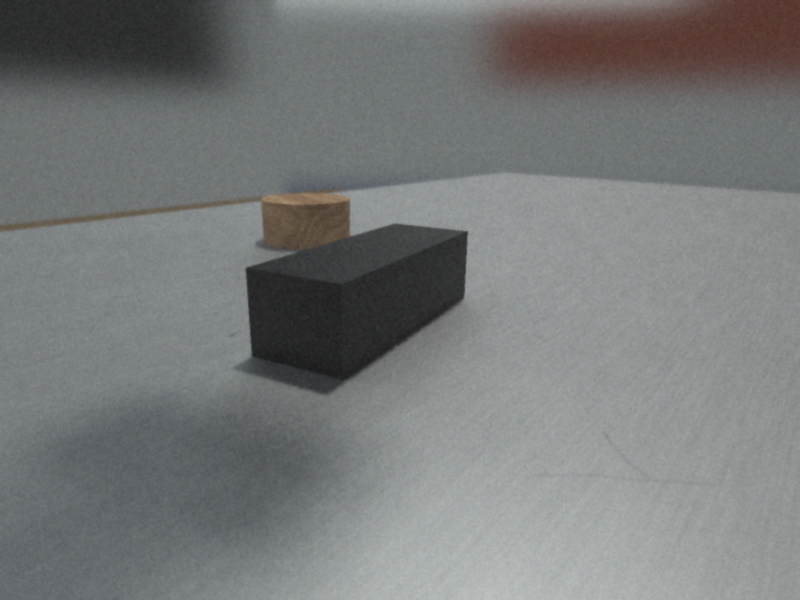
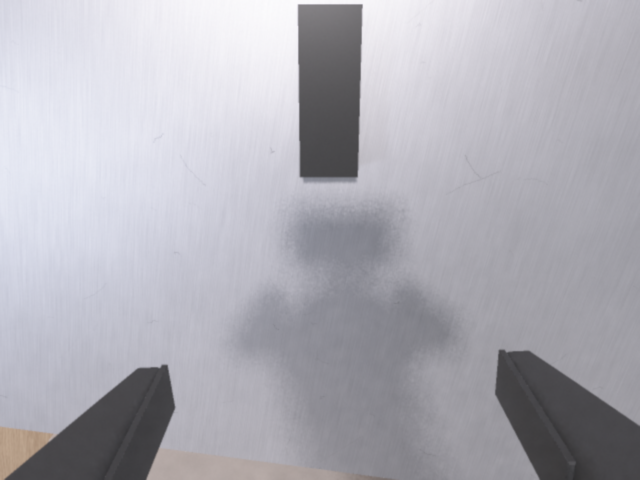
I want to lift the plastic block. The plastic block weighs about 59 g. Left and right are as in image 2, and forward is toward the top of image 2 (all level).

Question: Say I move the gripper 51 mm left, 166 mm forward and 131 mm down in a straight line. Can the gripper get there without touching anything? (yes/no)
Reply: yes
